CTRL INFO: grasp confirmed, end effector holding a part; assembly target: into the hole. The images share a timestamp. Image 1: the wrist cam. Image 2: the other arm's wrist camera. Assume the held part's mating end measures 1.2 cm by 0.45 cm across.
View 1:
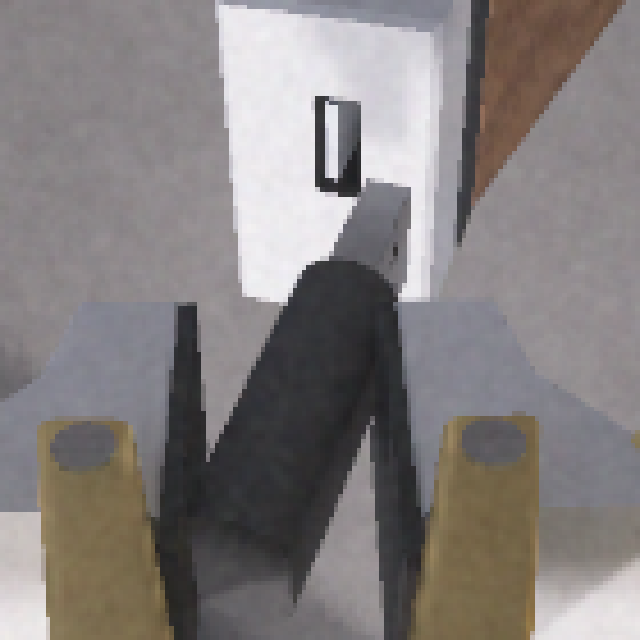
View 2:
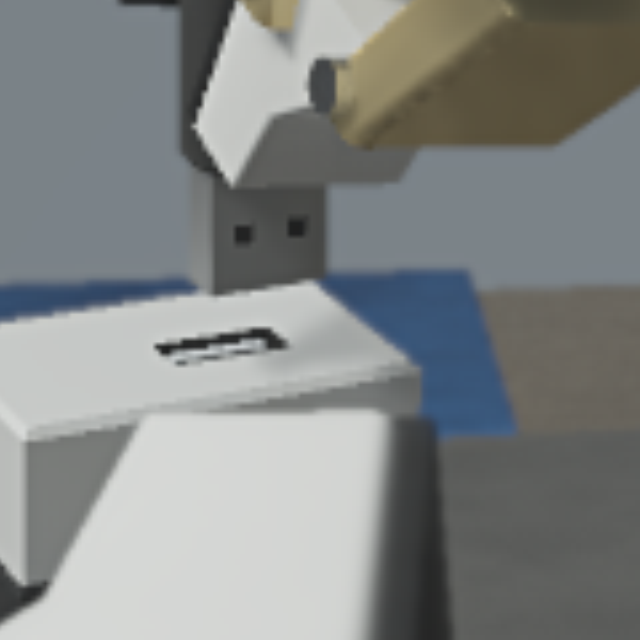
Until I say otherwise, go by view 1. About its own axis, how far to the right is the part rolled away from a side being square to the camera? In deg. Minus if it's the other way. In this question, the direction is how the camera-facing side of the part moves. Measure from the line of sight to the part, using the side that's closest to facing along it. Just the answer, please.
-15.7
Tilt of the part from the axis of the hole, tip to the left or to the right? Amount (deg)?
right, 1.2 degrees
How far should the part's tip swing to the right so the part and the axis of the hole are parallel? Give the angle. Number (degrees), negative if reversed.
-1.2
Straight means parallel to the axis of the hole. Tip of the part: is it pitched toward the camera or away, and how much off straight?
Toward, 1.7°
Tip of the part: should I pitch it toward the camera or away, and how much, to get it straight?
Away, 1.7°
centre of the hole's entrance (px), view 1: [338, 148]
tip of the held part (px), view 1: [387, 229]
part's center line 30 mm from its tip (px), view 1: [280, 471]
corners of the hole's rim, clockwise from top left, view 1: [313, 94], [362, 102], [361, 199], [316, 191]
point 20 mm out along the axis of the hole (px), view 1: [276, 275]
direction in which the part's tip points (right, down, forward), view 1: [0.32, -0.74, 0.60]
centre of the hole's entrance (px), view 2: [222, 345]
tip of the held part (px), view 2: [258, 281]
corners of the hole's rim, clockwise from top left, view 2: [151, 345], [268, 326], [293, 346], [175, 366]
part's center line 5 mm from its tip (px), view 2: [259, 229]
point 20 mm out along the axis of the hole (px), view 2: [230, 146]
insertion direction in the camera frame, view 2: [-0.13, 0.85, 0.50]
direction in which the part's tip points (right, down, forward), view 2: [-0.10, 0.86, 0.50]
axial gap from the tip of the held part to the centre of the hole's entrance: 0.010 m
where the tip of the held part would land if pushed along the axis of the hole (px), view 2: [253, 380]
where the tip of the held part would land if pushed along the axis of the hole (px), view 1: [412, 167]
